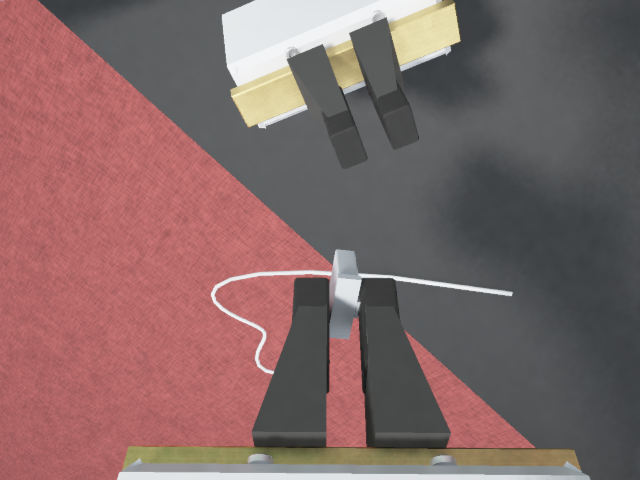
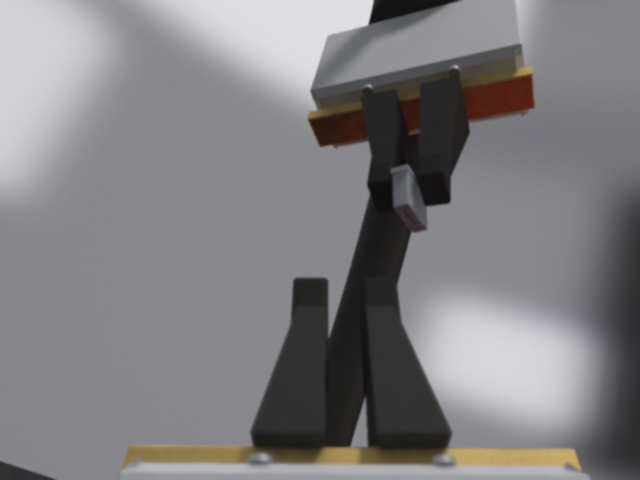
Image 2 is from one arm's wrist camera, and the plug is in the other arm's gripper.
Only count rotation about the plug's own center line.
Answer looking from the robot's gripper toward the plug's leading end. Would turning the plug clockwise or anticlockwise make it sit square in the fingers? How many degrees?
Anticlockwise, 8.0 degrees

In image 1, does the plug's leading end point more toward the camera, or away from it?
Away

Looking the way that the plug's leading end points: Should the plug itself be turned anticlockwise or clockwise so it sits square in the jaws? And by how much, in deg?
Anticlockwise, 8.0 degrees
